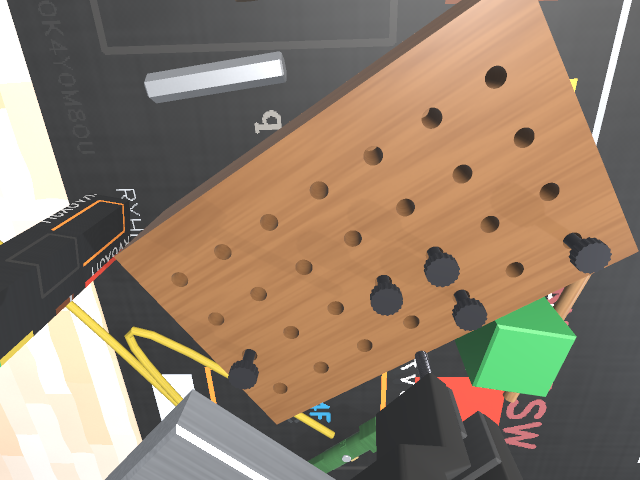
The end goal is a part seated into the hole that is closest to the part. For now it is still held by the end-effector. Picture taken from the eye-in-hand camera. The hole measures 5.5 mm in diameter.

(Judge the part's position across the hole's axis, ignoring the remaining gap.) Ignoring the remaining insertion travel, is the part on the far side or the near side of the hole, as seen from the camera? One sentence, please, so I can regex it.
It is on the far side.
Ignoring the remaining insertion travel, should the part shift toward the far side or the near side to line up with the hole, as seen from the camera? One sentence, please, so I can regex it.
It should shift toward the near side.
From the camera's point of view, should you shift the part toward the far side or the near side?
The near side
